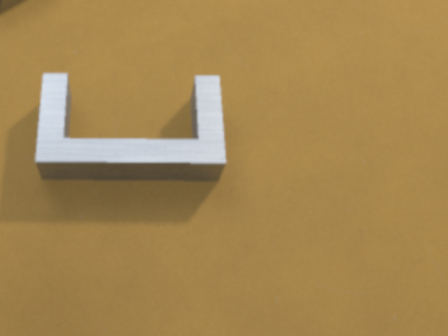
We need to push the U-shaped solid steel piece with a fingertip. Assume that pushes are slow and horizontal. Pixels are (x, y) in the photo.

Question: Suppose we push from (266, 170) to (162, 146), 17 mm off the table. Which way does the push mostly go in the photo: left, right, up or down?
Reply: left

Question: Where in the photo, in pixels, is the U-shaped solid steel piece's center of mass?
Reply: (130, 140)

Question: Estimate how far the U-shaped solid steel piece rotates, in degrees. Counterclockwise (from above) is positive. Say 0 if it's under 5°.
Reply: 0
